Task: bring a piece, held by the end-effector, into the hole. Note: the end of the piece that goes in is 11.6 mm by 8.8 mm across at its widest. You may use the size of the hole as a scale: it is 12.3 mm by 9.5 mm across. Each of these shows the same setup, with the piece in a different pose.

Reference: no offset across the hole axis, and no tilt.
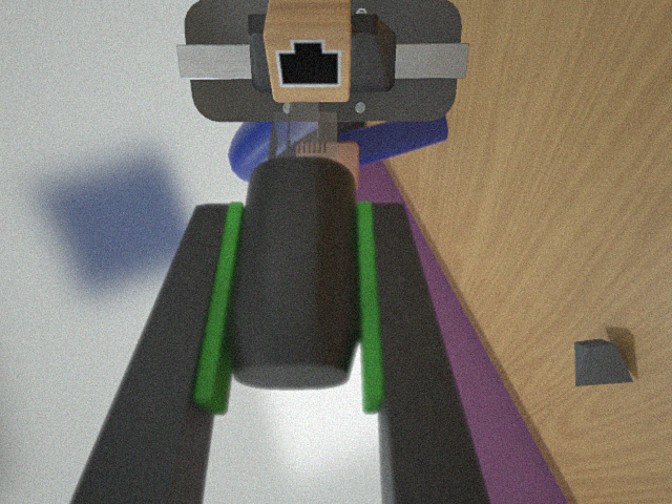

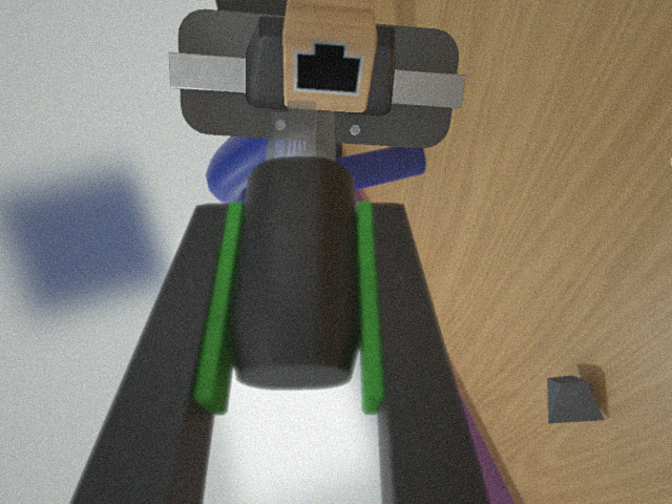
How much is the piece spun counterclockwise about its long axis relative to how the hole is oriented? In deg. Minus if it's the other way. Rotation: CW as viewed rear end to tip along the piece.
5

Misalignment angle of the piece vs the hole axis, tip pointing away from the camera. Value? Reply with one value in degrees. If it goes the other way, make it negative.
-4

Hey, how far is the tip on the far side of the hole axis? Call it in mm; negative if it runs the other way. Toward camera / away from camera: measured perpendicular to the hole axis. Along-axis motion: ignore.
4

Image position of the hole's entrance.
(327,73)

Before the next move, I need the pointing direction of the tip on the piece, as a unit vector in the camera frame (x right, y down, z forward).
[-0.02, -0.84, 0.54]

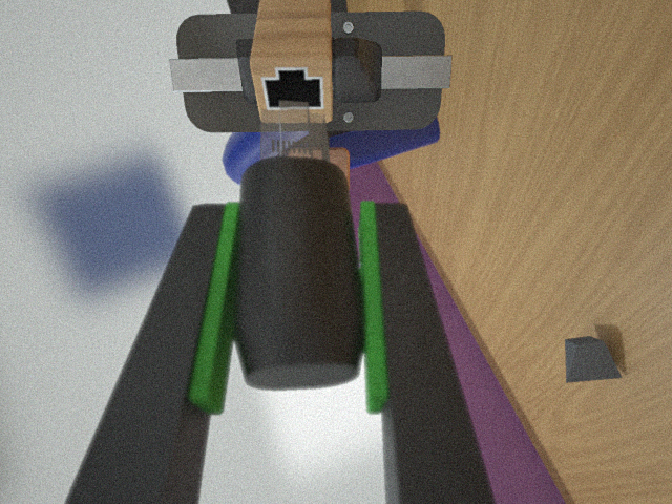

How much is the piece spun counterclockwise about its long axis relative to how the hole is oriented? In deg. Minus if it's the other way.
-9

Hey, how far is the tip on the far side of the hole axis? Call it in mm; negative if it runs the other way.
-7

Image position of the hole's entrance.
(293,93)

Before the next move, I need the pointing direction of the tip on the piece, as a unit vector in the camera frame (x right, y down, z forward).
[-0.09, -0.84, 0.54]

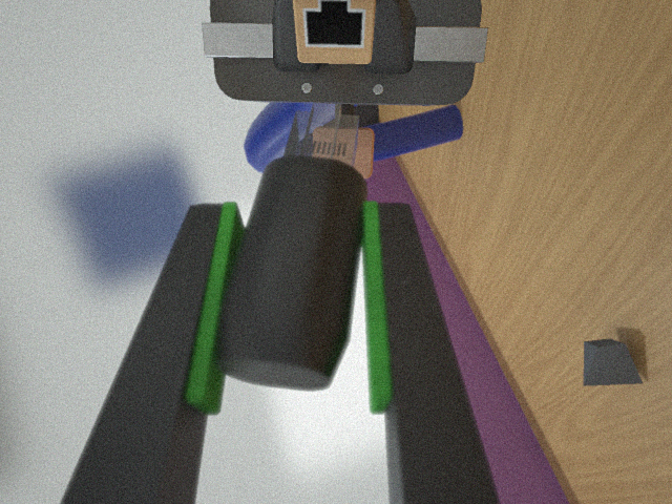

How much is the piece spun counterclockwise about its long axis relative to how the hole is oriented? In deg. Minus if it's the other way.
0

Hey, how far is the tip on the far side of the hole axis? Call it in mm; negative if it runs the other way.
3

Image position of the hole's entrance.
(334,28)

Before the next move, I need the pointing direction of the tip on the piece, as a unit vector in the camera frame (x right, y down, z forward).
[0.13, -0.83, 0.55]

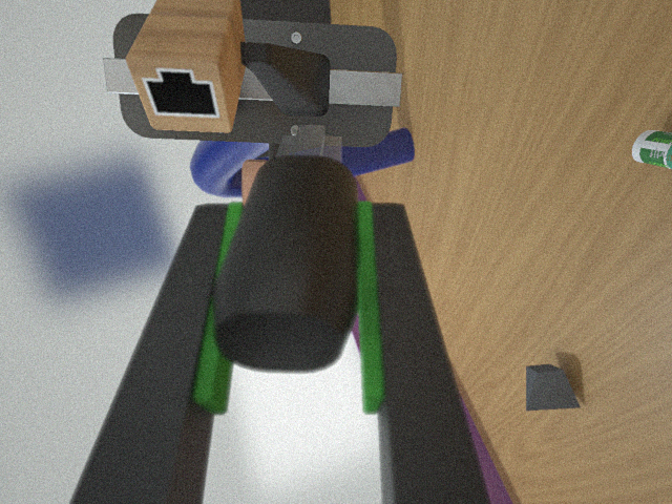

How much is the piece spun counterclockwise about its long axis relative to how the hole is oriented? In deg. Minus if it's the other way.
3

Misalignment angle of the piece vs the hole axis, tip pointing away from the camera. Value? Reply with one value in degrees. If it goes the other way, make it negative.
13

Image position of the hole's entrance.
(182,98)

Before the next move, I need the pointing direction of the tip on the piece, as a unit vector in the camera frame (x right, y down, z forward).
[0.04, -0.65, 0.76]

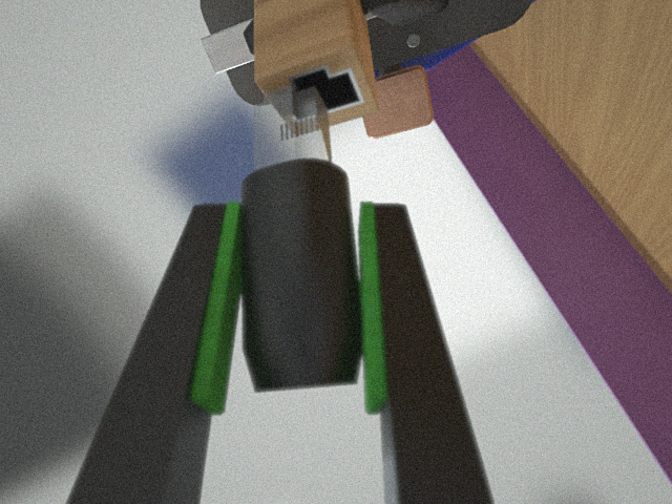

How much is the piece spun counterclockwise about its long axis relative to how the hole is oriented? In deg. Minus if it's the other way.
0

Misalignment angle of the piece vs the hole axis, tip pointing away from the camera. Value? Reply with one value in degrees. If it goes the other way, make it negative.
-2

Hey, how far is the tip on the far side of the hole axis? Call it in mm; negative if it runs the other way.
2

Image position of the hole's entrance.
(320,97)

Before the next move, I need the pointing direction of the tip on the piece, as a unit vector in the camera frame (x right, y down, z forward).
[-0.08, -0.95, 0.31]

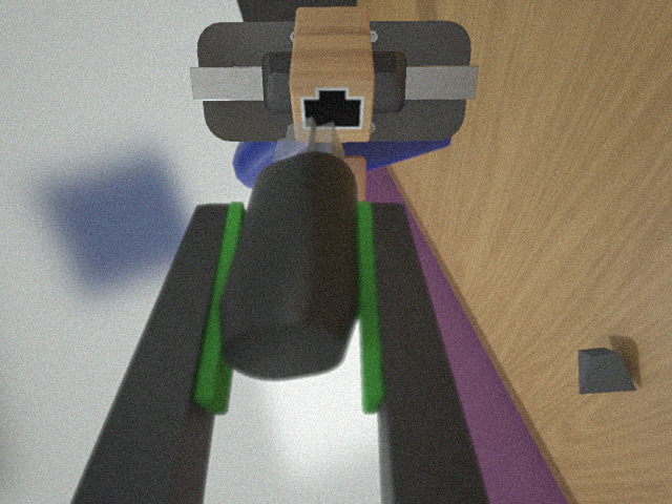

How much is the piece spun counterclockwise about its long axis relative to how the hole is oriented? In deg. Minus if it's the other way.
20

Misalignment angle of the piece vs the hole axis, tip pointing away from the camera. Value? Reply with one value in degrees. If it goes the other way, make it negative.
13

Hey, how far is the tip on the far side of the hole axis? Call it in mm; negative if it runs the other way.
-2

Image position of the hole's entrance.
(332,113)

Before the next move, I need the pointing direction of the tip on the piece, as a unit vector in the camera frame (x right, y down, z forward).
[0.02, -0.70, 0.72]

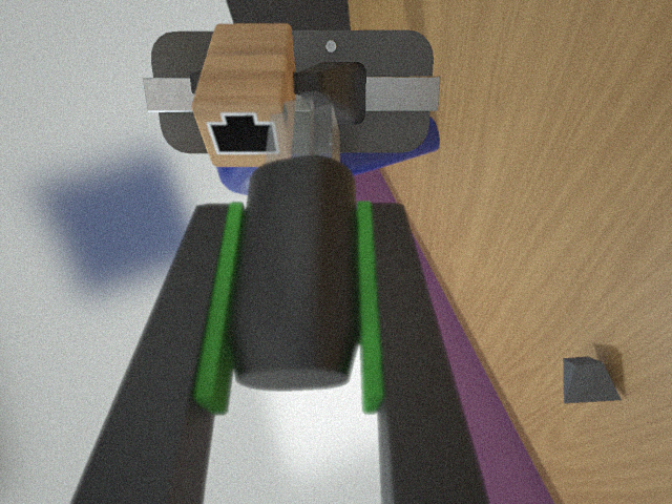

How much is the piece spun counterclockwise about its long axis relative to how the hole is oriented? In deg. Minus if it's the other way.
12

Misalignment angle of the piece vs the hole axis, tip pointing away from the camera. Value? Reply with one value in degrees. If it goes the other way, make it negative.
-2

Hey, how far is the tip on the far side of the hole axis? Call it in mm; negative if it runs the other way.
-10

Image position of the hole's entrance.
(244,138)

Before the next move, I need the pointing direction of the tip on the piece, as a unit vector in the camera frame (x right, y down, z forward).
[0.00, -0.86, 0.51]
